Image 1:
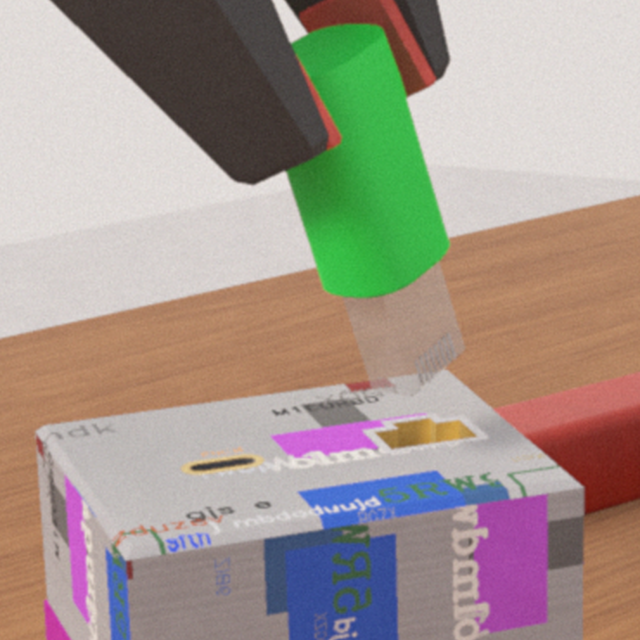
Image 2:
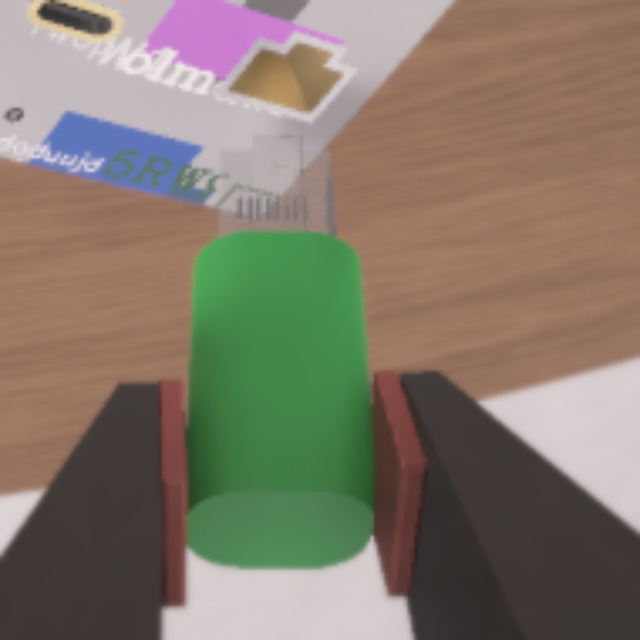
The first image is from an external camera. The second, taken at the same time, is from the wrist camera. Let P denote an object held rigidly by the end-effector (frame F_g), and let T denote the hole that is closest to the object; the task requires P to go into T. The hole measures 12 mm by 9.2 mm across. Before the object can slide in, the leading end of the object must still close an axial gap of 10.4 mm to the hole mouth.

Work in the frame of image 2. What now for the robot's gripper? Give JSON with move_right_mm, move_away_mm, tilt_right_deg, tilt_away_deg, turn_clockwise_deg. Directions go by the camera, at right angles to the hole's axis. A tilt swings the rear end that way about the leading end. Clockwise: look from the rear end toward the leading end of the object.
{"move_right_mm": 4.7, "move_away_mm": -1.2, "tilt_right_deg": 12, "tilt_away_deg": 11, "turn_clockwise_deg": 32}
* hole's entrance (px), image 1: (426,434)
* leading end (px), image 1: (420,371)
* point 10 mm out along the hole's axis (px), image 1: (424,362)
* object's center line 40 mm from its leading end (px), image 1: (330,85)
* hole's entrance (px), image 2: (286,81)
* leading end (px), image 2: (274,172)
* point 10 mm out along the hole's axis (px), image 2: (311,148)
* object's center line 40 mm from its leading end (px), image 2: (279,487)
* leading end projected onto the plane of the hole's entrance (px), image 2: (249,102)
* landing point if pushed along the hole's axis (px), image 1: (421,447)
